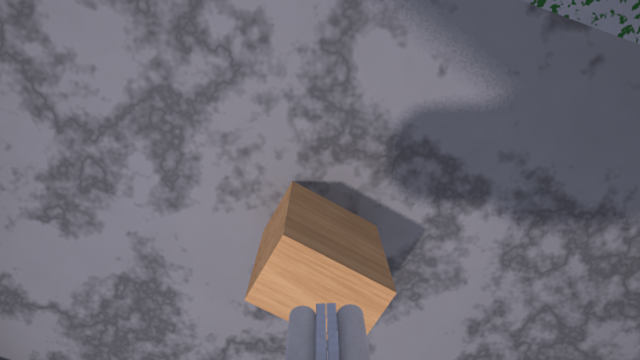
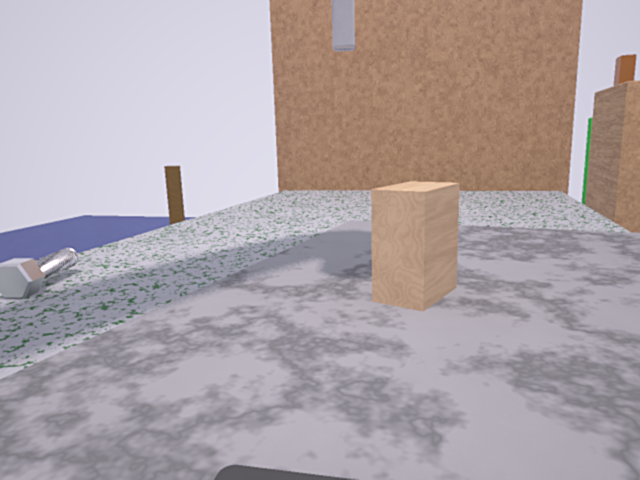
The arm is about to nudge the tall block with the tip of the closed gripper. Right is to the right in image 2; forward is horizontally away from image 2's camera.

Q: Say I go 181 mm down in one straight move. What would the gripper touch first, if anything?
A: The table
